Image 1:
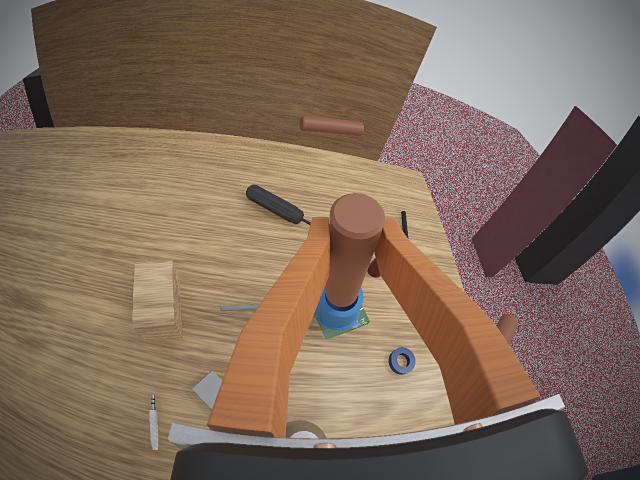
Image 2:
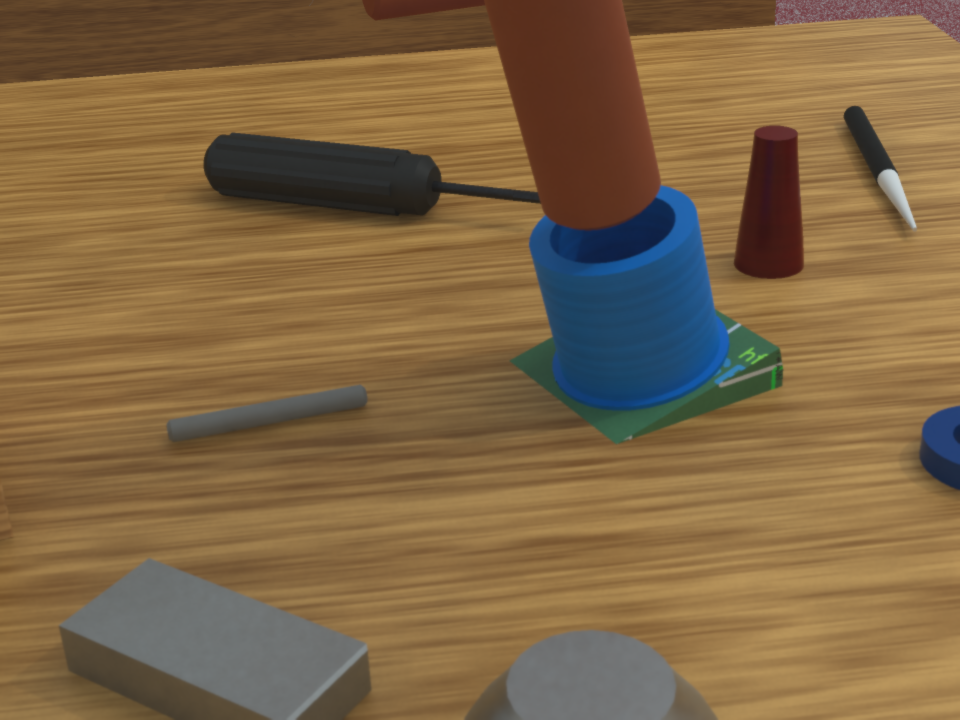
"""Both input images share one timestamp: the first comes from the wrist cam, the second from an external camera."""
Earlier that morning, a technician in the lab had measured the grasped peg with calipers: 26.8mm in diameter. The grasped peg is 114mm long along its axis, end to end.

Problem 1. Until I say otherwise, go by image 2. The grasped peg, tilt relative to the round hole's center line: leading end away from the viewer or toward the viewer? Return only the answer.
away
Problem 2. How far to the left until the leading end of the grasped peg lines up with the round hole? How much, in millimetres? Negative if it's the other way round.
-1
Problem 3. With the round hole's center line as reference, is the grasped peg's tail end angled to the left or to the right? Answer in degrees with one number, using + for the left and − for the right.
1
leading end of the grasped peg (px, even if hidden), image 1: (341, 292)
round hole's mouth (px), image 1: (341, 295)
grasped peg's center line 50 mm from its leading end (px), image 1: (346, 267)
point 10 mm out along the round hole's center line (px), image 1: (342, 291)
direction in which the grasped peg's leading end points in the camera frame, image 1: [0.00, 0.49, 0.87]
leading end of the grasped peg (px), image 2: (602, 199)
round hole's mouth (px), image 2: (612, 227)
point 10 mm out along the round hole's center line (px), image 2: (603, 189)
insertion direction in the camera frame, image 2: [0.24, 0.79, 0.56]
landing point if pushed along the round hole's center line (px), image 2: (609, 228)
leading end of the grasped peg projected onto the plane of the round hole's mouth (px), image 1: (340, 295)
